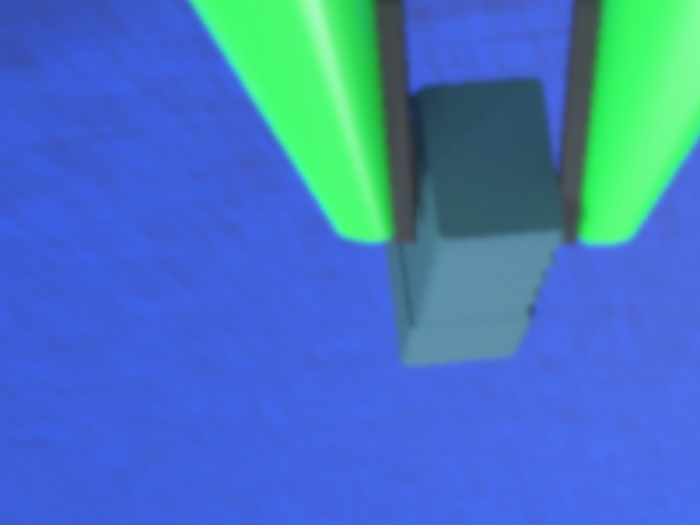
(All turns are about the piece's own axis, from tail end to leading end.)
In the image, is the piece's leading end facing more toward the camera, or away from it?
Away

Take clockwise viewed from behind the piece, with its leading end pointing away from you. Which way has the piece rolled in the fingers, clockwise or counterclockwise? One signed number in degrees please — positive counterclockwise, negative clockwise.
8.4
